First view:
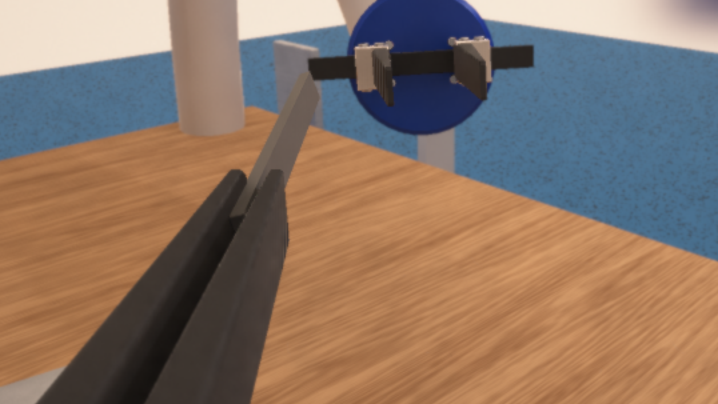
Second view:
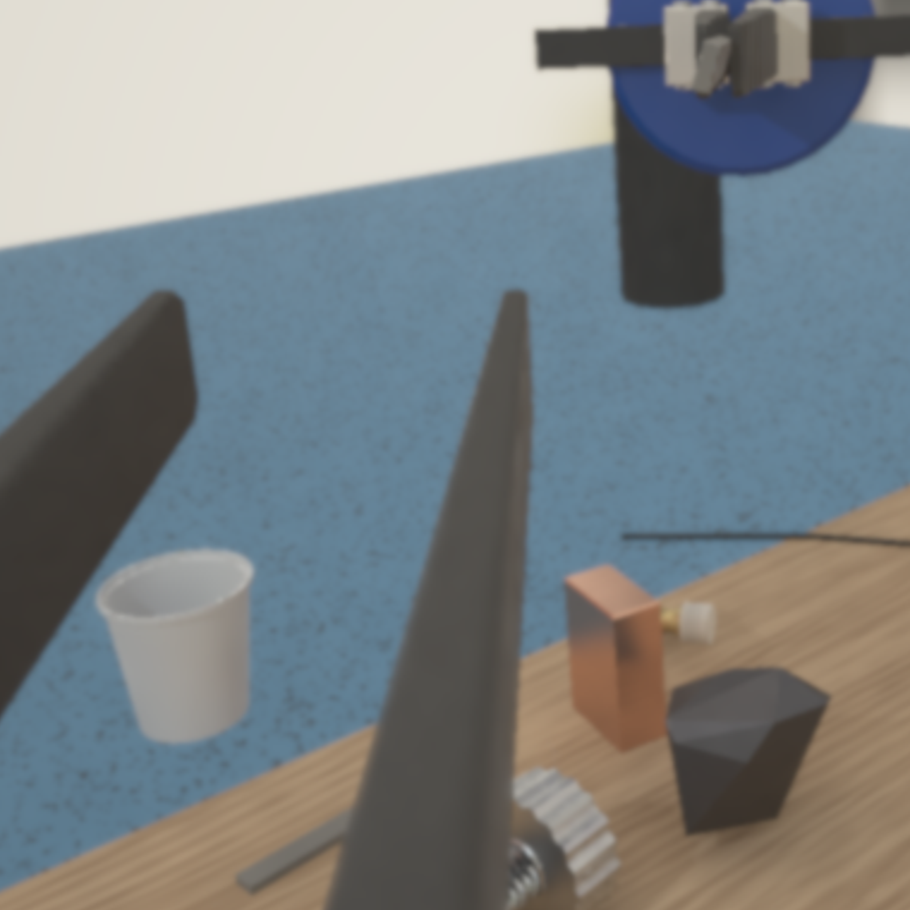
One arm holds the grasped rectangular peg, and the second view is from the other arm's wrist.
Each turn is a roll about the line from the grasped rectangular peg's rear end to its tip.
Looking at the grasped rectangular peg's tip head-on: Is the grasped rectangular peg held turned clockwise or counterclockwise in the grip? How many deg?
17 deg clockwise
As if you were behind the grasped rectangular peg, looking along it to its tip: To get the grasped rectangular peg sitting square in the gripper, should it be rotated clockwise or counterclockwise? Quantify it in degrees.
17 deg clockwise
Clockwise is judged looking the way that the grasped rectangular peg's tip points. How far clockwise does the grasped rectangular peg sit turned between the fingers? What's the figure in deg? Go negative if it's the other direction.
-17
